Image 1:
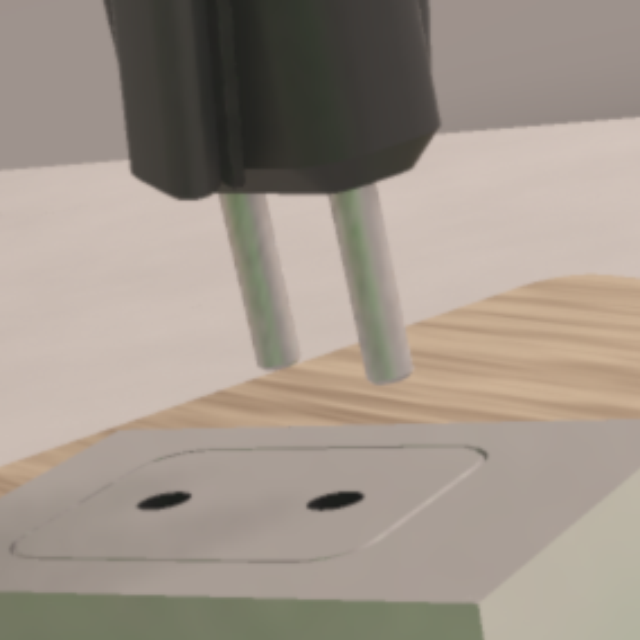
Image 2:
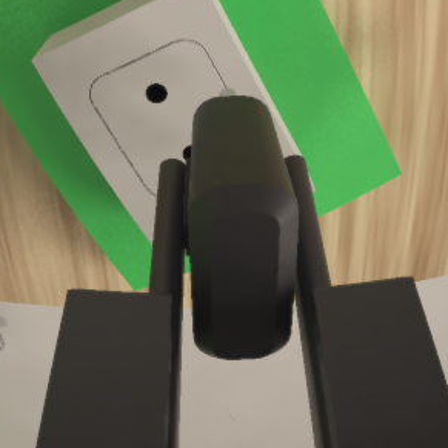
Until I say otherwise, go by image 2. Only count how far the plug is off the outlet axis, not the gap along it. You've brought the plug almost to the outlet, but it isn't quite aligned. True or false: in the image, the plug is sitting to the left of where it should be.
False
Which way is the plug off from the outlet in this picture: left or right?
right
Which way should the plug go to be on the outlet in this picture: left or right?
left
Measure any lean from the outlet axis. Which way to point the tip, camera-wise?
Toward the camera.
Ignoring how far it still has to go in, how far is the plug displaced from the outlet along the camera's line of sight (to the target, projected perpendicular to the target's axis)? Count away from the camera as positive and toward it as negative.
-1.1 mm
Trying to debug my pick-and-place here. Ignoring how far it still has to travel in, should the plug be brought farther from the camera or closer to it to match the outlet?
Farther
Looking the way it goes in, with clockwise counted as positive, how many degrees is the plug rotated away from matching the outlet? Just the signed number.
+26
